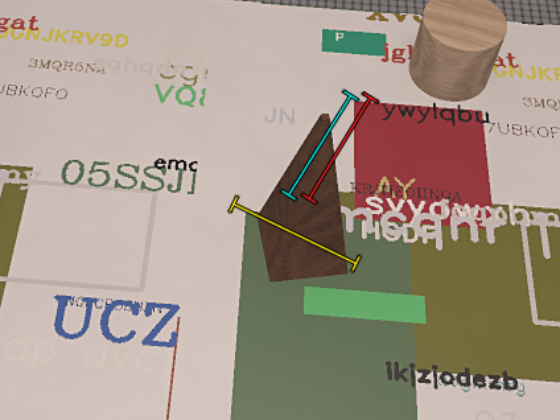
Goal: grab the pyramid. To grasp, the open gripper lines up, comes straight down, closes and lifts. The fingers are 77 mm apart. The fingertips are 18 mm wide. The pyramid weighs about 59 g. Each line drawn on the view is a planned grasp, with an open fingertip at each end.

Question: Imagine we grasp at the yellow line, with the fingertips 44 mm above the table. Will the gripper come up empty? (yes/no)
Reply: yes
